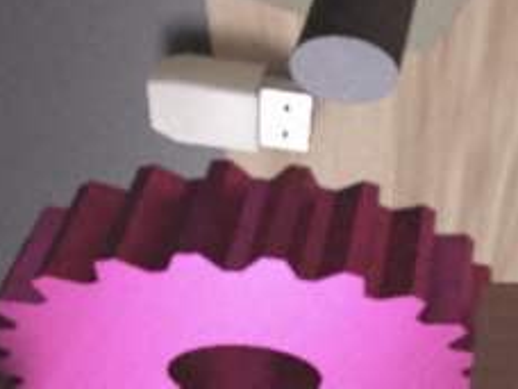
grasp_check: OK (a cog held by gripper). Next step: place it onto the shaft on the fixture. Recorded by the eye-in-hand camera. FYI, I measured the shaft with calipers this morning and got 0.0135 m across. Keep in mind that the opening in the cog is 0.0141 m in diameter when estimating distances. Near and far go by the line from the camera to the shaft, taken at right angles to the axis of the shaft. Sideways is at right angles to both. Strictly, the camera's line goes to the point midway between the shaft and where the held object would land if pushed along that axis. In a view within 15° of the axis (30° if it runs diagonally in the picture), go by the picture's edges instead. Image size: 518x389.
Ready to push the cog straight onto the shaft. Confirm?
No. Move the cog 1.0 mm right and 0.7 mm to the near side. Then guide it straight on.
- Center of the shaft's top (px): (344, 72)
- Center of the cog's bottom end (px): (270, 286)
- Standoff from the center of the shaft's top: 25.9 mm
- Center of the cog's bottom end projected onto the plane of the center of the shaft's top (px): (335, 73)
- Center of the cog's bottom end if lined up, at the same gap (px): (281, 284)
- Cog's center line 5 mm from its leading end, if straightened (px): (253, 340)
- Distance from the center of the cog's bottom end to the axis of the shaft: 1.2 mm
